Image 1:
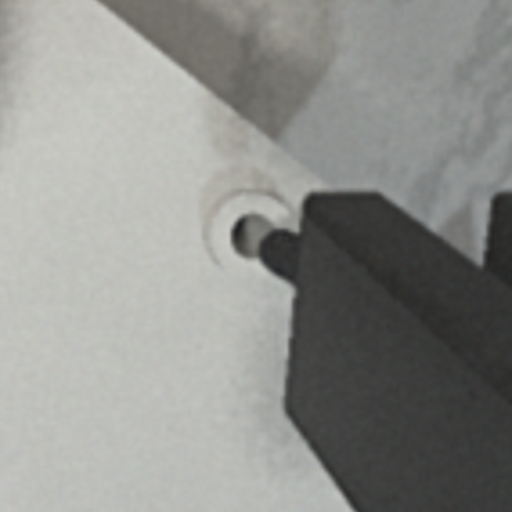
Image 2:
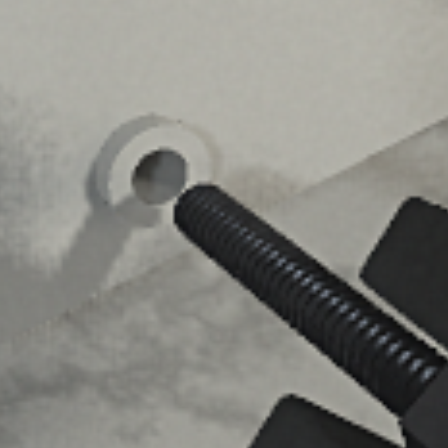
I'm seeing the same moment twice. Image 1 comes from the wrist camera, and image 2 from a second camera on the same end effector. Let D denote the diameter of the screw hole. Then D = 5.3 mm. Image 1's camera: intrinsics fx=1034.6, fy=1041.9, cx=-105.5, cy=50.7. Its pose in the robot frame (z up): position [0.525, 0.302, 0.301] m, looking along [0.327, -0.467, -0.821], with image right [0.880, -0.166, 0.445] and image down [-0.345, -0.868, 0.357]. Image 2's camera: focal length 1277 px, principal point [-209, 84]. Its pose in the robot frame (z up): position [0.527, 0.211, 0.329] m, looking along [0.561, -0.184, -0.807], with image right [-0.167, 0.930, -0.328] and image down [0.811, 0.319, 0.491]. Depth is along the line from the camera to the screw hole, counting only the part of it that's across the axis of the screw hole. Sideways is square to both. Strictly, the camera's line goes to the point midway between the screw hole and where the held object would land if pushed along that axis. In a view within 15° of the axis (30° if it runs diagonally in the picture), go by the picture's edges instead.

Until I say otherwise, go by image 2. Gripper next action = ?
It's lined up and straight, so guide it straight in.
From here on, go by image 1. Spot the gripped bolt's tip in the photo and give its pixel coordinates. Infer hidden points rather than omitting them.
[279, 250]
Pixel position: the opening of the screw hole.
[253, 236]
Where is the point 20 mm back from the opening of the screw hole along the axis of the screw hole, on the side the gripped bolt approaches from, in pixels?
[332, 280]
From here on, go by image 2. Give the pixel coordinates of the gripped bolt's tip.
[198, 209]
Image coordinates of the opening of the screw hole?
[160, 177]
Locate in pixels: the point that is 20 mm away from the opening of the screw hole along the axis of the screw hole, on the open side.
[284, 275]
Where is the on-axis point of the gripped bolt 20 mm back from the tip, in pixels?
[340, 322]
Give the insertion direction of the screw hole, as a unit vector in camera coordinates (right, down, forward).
[-0.19, -0.30, 0.94]
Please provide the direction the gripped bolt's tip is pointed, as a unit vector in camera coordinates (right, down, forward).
[-0.19, -0.30, 0.94]
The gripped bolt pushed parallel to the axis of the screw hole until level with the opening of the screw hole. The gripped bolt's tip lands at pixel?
[159, 178]
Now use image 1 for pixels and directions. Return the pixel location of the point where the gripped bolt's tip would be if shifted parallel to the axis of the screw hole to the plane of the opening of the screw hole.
[254, 236]
